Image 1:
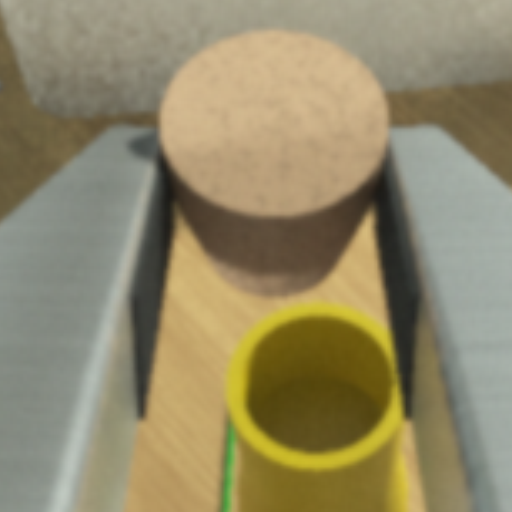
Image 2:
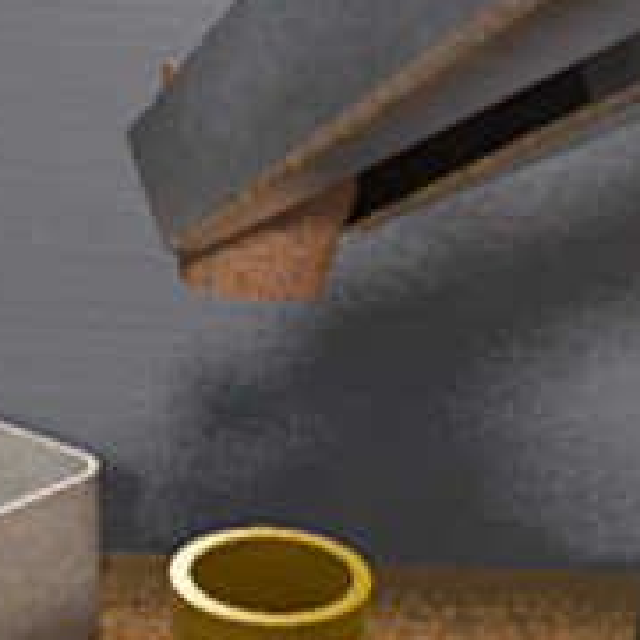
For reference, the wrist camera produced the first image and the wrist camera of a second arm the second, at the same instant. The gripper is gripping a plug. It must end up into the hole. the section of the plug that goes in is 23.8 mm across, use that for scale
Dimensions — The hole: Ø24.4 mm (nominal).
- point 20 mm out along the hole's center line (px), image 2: (278, 445)
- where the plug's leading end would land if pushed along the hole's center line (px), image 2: (239, 578)
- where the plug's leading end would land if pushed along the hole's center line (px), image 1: (288, 371)
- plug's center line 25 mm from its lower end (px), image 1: (274, 117)
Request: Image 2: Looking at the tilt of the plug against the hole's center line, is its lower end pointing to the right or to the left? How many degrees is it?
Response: left, 2°
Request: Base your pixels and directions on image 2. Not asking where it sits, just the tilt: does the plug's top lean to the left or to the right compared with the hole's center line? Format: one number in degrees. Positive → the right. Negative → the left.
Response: 2
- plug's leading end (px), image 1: (274, 234)
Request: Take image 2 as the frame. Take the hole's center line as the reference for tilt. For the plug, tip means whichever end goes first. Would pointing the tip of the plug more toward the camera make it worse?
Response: Yes
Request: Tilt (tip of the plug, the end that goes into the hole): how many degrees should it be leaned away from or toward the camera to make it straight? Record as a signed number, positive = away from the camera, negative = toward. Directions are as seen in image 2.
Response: 2°
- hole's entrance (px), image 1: (317, 382)
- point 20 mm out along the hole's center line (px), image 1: (314, 327)
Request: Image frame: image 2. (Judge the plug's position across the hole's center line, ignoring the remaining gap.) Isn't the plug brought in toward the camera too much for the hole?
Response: Yes
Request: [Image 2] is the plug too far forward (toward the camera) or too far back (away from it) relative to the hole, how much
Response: too far forward, 2 mm
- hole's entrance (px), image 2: (271, 572)
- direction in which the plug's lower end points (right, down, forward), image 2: [-0.08, 0.91, 0.40]
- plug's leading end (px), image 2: (252, 282)
